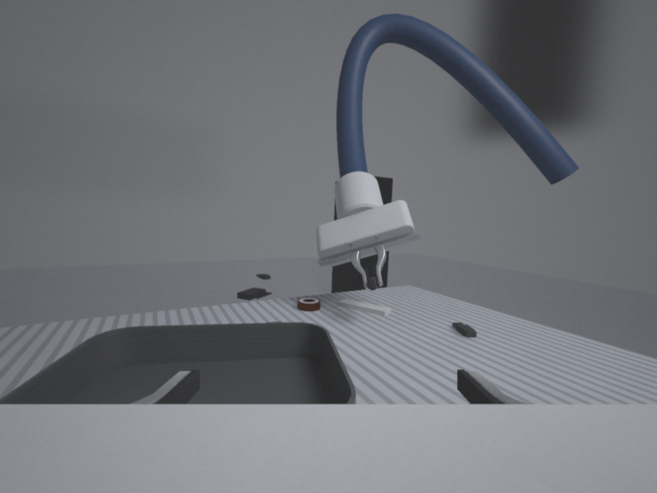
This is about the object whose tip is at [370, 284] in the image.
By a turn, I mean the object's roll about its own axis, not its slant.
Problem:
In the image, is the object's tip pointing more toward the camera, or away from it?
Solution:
Toward
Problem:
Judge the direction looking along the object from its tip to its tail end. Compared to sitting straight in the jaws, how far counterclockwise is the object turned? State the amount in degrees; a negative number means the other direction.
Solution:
4
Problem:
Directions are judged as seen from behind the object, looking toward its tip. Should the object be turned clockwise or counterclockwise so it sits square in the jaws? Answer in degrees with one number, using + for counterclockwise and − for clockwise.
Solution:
4
